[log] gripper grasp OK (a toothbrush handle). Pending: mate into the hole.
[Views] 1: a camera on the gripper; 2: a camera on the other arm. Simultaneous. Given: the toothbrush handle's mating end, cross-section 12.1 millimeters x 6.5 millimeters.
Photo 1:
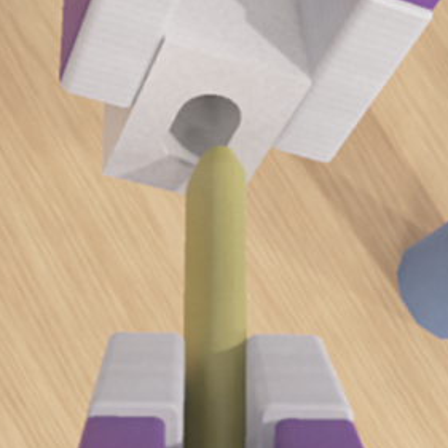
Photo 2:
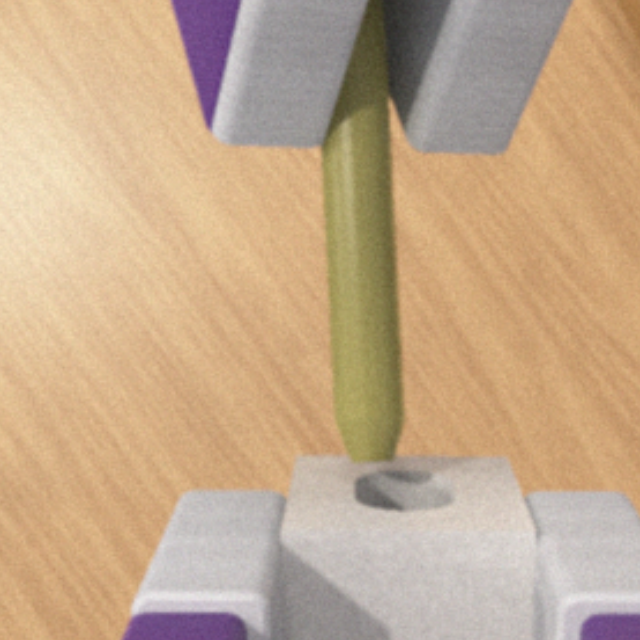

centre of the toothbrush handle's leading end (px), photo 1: [215, 157]
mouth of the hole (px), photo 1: [201, 131]
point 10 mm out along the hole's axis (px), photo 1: [204, 182]
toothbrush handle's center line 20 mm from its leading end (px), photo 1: [214, 281]
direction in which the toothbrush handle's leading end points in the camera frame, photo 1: [0.01, -0.95, 0.31]
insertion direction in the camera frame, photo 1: [-0.03, -0.85, 0.53]
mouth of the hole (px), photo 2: [404, 489]
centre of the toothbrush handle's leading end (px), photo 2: [372, 461]
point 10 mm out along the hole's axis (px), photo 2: [405, 385]
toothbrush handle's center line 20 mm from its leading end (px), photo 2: [362, 253]
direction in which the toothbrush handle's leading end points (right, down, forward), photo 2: [0.05, 1.00, 0.03]
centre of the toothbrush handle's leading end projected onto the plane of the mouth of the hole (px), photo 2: [372, 483]
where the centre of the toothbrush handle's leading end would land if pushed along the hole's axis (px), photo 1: [214, 146]
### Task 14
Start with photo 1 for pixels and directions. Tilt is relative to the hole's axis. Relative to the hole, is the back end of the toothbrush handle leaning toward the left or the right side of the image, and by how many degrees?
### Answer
Toward the left side, 3 degrees
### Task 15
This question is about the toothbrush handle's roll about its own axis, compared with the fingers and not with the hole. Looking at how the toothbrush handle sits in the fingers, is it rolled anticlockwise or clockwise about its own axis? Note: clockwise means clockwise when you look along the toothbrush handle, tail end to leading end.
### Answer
clockwise
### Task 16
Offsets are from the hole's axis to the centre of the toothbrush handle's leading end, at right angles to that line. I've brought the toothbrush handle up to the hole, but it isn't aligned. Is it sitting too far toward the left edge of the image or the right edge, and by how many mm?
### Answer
The right edge, 2 mm
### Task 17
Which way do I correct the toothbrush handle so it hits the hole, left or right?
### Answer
left
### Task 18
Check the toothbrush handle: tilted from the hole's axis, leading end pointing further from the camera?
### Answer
no
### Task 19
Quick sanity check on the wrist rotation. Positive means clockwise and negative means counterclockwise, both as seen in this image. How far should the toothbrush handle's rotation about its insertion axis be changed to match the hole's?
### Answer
-4°
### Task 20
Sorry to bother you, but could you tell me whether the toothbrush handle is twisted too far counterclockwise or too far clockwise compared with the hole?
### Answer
Clockwise
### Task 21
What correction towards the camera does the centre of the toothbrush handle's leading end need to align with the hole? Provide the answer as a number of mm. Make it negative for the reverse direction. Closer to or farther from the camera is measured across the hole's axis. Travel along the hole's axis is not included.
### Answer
+3
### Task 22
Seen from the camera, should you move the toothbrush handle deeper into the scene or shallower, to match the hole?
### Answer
Shallower
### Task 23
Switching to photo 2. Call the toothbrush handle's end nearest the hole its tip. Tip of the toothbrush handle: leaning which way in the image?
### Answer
Right
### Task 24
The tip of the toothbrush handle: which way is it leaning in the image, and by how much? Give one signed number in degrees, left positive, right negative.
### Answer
-3°
